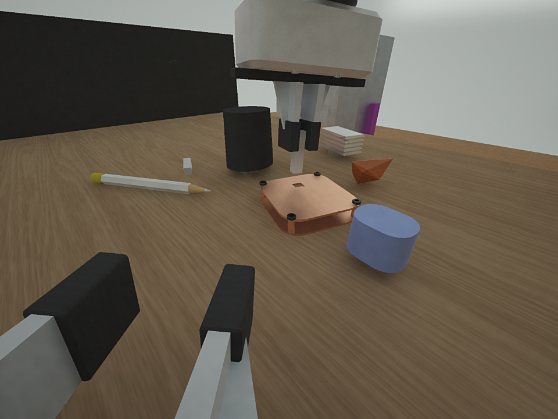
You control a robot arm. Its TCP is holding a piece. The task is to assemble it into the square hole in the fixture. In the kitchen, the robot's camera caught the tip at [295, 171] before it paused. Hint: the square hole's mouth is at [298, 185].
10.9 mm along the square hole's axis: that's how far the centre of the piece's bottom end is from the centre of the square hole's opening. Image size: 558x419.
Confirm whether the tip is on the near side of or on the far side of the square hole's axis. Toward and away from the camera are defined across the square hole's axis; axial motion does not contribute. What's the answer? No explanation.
far side
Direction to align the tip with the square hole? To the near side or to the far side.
near side
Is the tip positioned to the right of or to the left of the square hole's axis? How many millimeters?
2.7 mm left
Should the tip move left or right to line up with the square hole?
right
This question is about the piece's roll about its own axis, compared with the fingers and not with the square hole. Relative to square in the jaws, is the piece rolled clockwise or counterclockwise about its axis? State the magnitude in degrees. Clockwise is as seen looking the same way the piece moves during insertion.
Can't tell exactly from this view: somewhere between 39 degrees clockwise and 11 degrees counterclockwise. I'd look again from closer, or from another side.
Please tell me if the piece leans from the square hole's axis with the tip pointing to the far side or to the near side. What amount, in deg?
Can't tell exactly from this view: probably between 17 degrees to the near side and 11 degrees to the far side. A closer look or another angle would help.
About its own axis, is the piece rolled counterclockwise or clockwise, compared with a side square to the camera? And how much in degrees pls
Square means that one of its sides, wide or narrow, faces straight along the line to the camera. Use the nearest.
Hard to tell from this view: probably between 4 degrees clockwise and 46 degrees counterclockwise. I'd look again from closer, or from another side.
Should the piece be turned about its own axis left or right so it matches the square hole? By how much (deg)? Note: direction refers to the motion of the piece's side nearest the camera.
Unclear from this view: probably between 23 degrees left and 27 degrees right. I'd look again from closer, or from another side.
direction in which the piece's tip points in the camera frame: [-0.05, 0.89, 0.45]
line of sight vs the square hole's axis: 65 degrees
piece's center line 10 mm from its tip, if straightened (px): [296, 161]
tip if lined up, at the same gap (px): [298, 173]
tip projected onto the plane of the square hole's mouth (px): [295, 182]
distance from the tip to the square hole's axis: 5.1 mm
